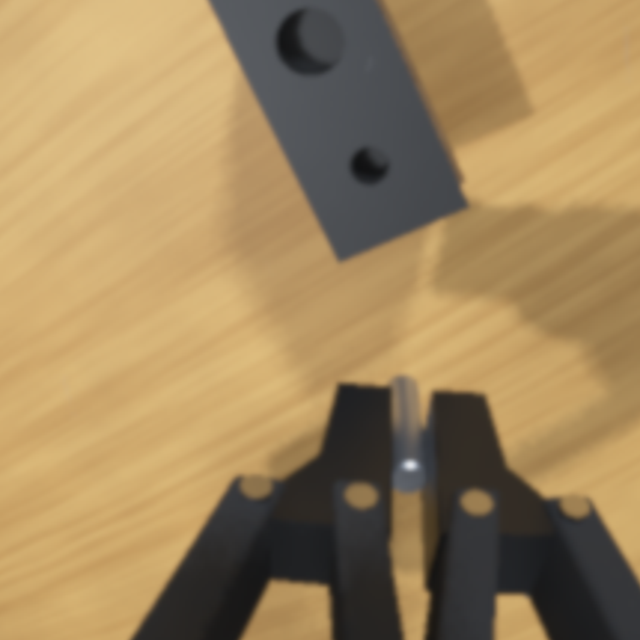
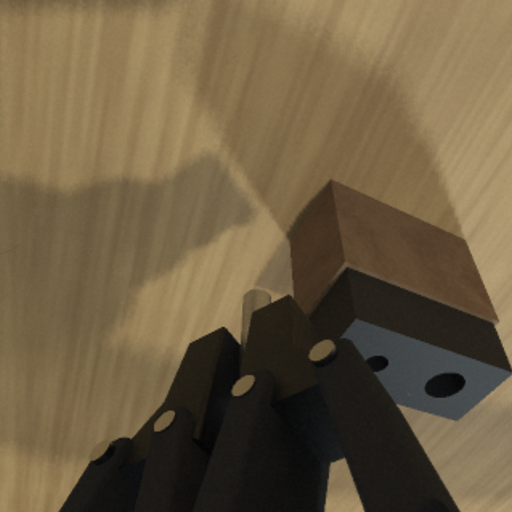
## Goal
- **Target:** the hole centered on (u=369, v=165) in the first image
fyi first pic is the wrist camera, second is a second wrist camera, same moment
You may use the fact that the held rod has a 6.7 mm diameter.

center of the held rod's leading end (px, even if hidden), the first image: (401, 387)
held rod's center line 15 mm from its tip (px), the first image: (405, 431)
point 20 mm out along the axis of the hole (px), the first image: (368, 196)
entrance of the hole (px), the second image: (376, 363)
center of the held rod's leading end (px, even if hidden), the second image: (257, 298)
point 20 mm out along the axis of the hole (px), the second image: (387, 423)
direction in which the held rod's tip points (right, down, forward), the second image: [-0.07, -0.68, 0.73]
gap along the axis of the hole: 4.0 mm
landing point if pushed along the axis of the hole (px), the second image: (257, 286)
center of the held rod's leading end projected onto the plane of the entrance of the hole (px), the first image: (401, 377)
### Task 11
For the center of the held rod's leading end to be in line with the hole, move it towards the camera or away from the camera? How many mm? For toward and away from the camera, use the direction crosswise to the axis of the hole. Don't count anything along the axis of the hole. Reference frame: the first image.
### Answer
44.5 mm towards
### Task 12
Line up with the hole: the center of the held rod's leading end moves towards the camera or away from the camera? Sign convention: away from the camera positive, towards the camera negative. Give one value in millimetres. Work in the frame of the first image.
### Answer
-44.5
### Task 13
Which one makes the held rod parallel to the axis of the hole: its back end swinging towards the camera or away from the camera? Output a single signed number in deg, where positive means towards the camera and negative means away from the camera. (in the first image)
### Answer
2
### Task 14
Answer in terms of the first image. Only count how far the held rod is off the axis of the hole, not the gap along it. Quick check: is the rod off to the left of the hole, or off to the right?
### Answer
It's off to the right.
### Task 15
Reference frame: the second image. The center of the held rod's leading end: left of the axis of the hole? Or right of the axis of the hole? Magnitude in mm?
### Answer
28.4 mm left
